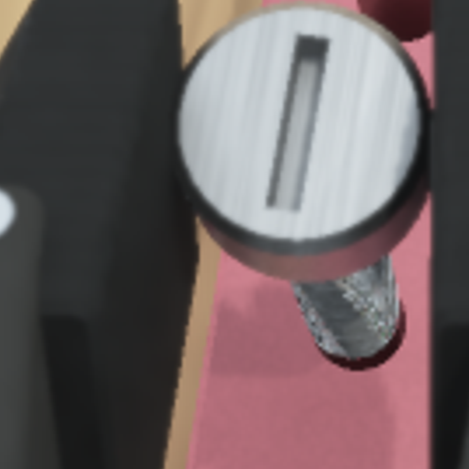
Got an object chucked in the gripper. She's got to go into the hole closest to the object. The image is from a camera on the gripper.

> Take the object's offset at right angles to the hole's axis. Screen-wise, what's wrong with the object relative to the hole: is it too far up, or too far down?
It's too far down on the screen.
